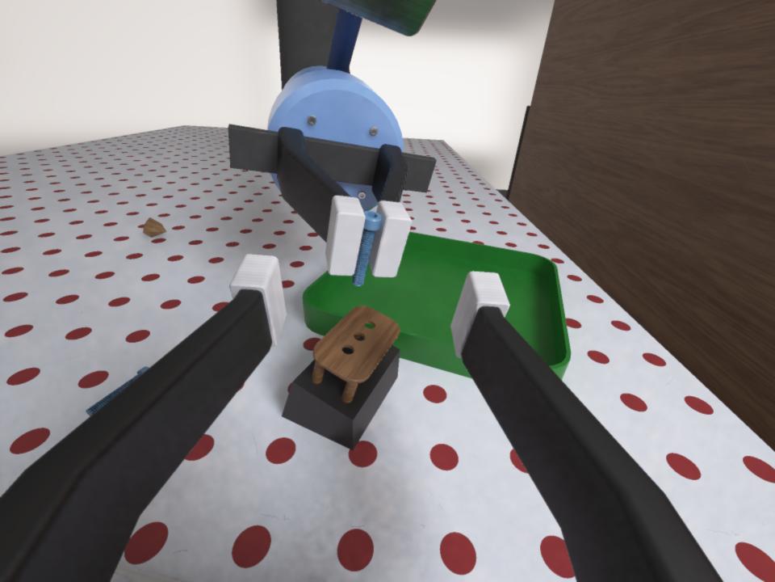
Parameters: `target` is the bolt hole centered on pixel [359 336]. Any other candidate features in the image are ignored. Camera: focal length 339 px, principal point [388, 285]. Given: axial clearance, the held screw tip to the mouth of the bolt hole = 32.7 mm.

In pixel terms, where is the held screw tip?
[357, 282]
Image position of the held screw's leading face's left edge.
[352, 281]
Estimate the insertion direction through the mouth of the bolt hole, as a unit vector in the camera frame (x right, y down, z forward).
[-0.27, 0.78, 0.57]
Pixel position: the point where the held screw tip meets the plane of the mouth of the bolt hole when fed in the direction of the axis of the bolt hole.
[342, 336]
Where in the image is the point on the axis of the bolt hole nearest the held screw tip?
[376, 283]
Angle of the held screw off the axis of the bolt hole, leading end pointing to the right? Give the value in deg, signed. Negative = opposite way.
3
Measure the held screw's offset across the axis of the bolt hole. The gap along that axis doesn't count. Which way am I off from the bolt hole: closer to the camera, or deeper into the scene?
Closer to the camera.
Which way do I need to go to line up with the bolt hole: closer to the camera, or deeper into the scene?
Deeper into the scene.
